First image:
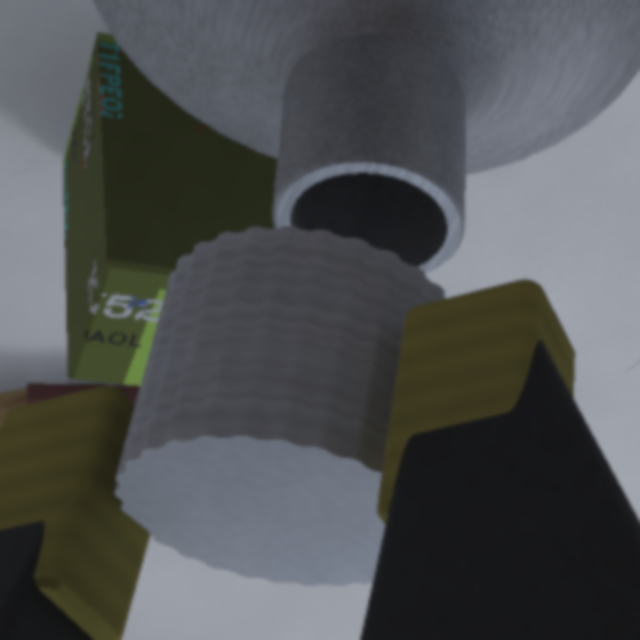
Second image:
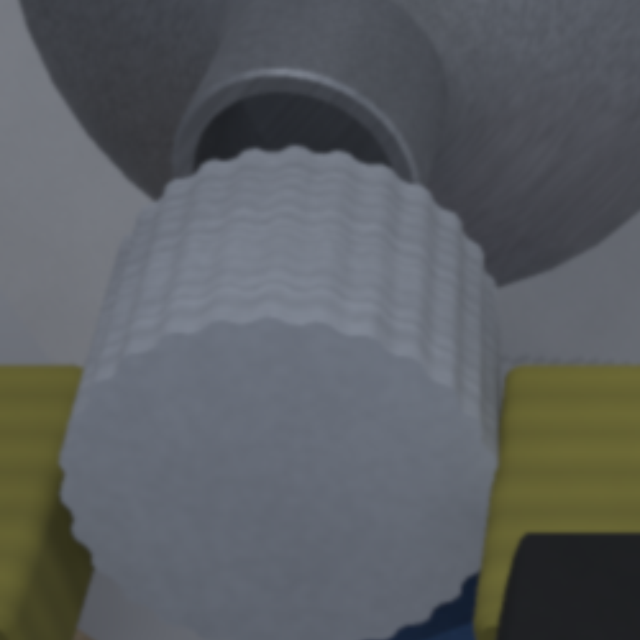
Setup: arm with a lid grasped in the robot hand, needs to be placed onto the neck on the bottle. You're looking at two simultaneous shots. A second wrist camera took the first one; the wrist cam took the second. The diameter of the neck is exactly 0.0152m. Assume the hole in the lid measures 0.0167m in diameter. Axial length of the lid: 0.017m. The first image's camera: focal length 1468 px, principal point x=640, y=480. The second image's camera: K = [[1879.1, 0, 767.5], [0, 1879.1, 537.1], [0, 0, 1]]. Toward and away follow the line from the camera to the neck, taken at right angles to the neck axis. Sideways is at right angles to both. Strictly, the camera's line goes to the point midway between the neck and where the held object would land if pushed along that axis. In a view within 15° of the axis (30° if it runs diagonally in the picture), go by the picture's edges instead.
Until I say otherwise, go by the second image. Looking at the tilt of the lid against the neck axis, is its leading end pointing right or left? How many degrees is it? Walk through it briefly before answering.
Leading end at x=308, y=316
10 mm back along its center line: x=295, y=418
If it were straight, that would be at x=274, y=417
The difference has a component of 20.4 px right
At about 19.06 px/mm, that's 20.4 / 19.06 = 1.1 mm
Its rear end leans asin(1.1 / 10) = 6° that way, so its leading end points left
So: 6° left

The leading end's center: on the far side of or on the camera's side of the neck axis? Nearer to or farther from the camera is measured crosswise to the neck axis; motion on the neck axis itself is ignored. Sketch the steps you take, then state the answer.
The second image: leading end at x=308, y=316, neck at x=296, y=184
The first image: leading end at x=318, y=320, neck at x=369, y=226
Let g be the gap along the axis, d the offset away from the second image's camera, and s the offset to the right in the second image
s ≈ 3.4 mm
In the second image it looks 6.8 mm out along the axis: 0.52 g + 0.85 d - 0.02 s = 6.8
In the first image it looks 7.3 mm out along the axis: 0.76 g - 0.65 d + 0.04 s = 7.3
Solving: g = 10.7 mm, d = 1.5 mm
So: Far side

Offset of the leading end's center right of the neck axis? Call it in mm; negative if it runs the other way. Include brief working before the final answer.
Leading end at x=308, y=316, neck at x=296, y=184
Gap along the axis ≈ 10.7 mm
Pushed straight on, it lands at x=341, y=224
Its miss has a component of 56.0 px right
Scale that way ≈ 16.71 px/mm
Offset = 56.0 / 16.71 = 3.4 mm
So: 3.4
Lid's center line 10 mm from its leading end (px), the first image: x=295, y=433
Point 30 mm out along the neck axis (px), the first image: x=353, y=556
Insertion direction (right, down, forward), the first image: [-0.06, -0.86, 0.51]
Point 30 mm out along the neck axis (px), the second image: x=178, y=481
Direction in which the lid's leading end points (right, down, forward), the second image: [-0.11, -0.64, 0.76]
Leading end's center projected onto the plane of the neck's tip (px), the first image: x=326, y=211

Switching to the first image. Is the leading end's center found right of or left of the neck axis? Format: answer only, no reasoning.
Left

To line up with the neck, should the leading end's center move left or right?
Right
